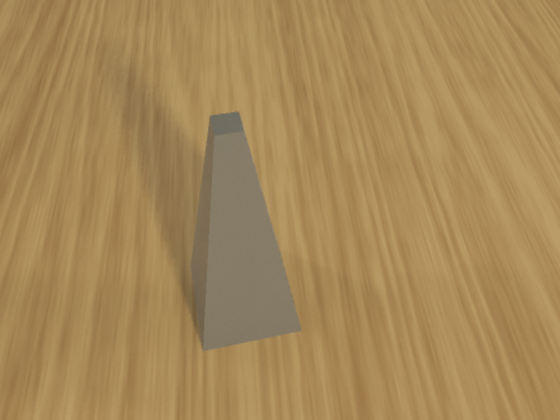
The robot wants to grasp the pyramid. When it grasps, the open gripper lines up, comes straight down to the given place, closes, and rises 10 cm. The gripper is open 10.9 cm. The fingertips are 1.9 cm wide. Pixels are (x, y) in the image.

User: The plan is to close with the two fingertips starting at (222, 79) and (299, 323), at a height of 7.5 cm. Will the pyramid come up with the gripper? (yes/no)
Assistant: yes
